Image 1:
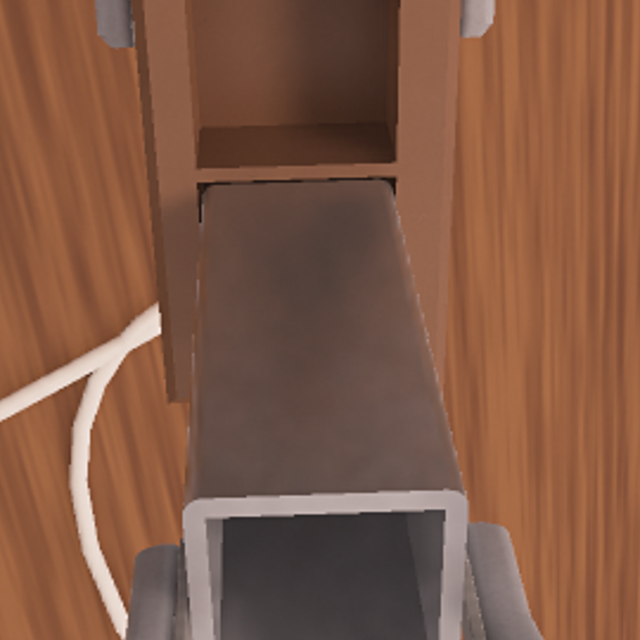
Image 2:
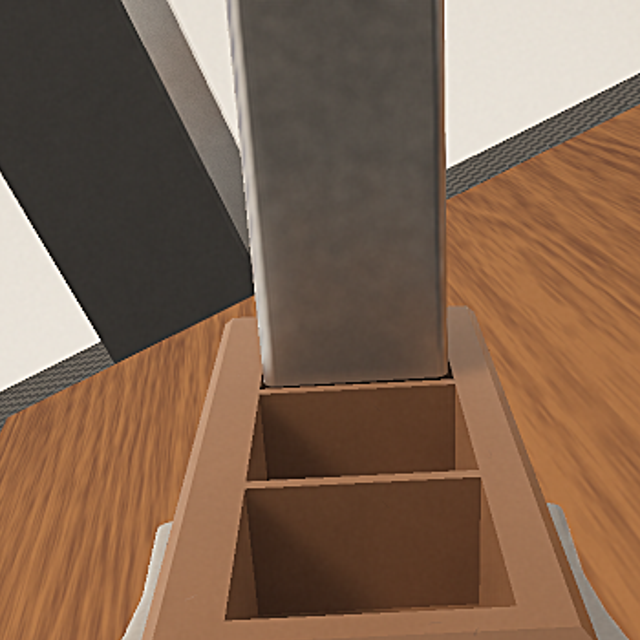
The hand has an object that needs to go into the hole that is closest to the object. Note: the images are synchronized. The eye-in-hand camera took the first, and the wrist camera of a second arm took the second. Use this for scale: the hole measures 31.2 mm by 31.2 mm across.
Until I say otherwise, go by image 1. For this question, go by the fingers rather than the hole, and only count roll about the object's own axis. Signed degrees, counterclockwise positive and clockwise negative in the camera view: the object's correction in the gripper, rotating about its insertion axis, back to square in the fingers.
2.5°
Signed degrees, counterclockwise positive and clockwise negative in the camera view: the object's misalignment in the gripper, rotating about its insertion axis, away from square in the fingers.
-2.5°
